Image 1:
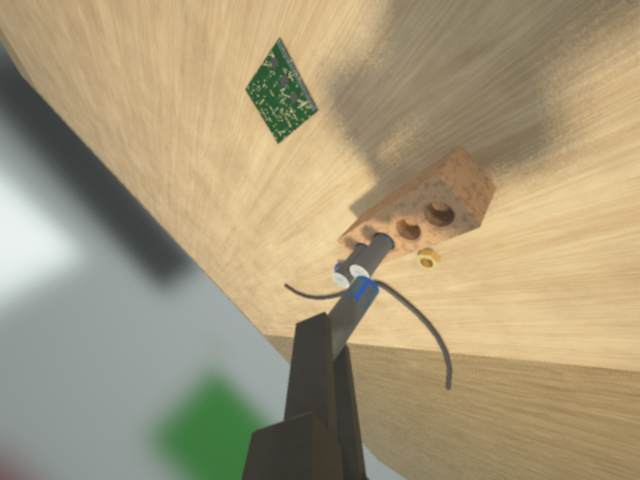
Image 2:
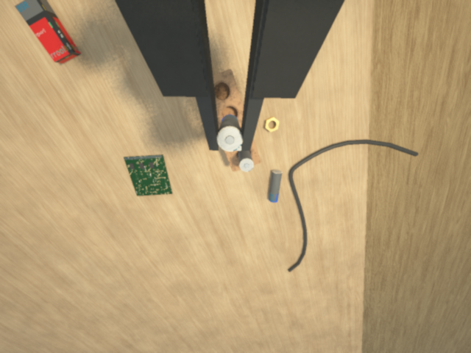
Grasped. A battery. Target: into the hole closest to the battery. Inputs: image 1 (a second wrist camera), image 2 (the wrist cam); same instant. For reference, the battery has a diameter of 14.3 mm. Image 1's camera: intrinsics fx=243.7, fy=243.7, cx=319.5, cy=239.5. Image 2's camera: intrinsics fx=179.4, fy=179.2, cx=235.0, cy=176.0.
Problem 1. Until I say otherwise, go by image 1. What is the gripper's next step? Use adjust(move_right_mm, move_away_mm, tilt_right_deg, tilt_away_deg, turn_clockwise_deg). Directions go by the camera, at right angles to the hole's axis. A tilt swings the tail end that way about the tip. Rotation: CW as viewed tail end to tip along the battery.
adjust(0.7, -0.4, 0, 0, 0)
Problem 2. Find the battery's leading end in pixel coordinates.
[367, 285]
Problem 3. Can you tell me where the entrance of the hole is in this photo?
[406, 231]
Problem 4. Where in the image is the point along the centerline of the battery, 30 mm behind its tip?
[336, 328]
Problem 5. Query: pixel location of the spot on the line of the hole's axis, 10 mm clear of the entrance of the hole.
[400, 240]
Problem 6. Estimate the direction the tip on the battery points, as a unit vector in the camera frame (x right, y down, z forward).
[0.60, -0.58, 0.55]
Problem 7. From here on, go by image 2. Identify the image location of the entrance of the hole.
[230, 114]
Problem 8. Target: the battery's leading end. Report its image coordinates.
[229, 123]
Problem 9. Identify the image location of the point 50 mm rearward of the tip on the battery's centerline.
[229, 139]
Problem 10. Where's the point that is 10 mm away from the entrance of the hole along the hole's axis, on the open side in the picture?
[230, 115]
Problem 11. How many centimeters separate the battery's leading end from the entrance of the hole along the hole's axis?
5.15 cm
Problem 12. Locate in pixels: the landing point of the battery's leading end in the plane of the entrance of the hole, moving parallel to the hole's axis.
[229, 115]
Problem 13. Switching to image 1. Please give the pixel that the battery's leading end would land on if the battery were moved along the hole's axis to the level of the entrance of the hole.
[405, 231]
